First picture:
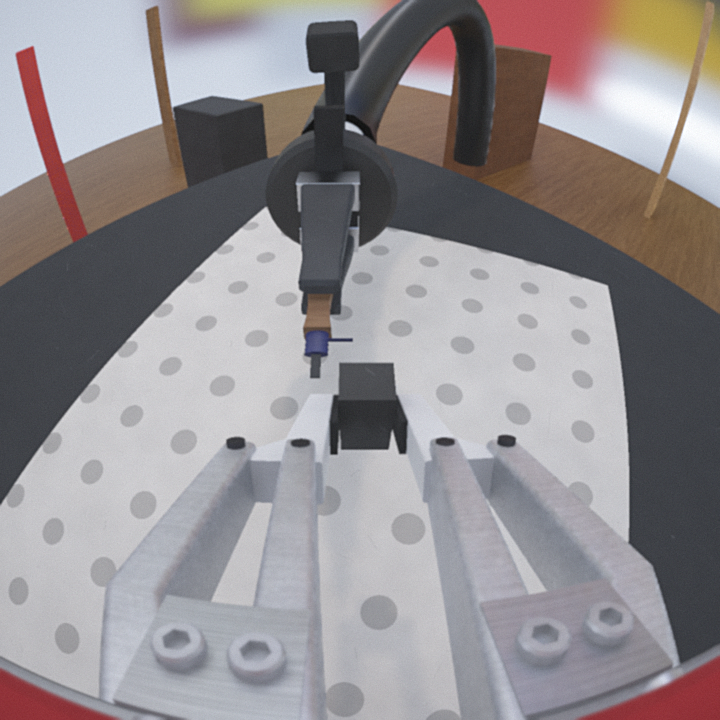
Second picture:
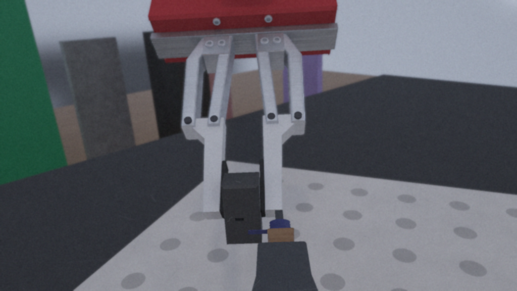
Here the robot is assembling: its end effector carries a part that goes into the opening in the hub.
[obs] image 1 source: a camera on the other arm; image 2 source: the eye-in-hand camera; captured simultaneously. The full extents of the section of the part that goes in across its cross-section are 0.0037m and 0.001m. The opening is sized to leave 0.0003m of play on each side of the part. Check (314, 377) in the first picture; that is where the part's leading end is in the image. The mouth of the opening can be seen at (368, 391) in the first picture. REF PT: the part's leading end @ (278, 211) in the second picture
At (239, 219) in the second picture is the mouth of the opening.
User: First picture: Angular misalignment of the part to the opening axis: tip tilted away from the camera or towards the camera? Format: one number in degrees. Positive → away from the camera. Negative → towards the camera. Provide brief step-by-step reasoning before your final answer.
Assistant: Tip at (314, 377)
30 mm back along its center line: (318, 317)
If it were straight, that would be at (319, 319)
The difference has a component of 1.4 px towards the camera
At about 1.78 px/mm, that's 1.4 / 1.78 = 0.8 mm
Its tail end leans asin(0.8 / 30) = 2° that way, so its tip points away from the camera
=> 2
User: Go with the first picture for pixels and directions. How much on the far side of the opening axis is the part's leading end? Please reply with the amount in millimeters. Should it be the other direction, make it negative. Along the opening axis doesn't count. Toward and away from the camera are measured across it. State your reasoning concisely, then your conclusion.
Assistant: The first picture: tip at (314, 377), opening at (368, 391)
The second picture: tip at (278, 211), opening at (239, 219)
Let g be the gap along the axis, d the offset away from the first picture's camera, and s the offset to the right in the first picture
s ≈ -19.4 mm
In the first picture it looks 5.6 mm out along the axis: 0.81 g - 0.58 d - 0.05 s = 5.6
In the second picture it looks -6.4 mm out along the axis: 0.52 g + 0.83 d + 0.19 s = -6.4
Solving: g = 2.3 mm, d = -4.7 mm
=> -4.7
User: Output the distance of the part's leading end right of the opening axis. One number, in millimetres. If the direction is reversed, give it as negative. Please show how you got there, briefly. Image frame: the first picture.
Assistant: Tip at (314, 377), opening at (368, 391)
Gap along the axis ≈ 2.3 mm
Pushed straight in, it lands at (314, 382)
Its miss has a component of 54.3 px left
Scale that way ≈ 2.8 px/mm
Offset = 54.3 / 2.8 = 19.4 mm
=> -19.4
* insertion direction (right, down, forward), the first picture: [0.02, 0.76, -0.65]
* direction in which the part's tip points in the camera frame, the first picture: [0.03, 0.77, -0.63]
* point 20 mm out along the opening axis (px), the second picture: (236, 243)
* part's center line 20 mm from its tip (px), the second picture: (280, 233)
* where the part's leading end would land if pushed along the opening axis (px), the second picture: (278, 208)
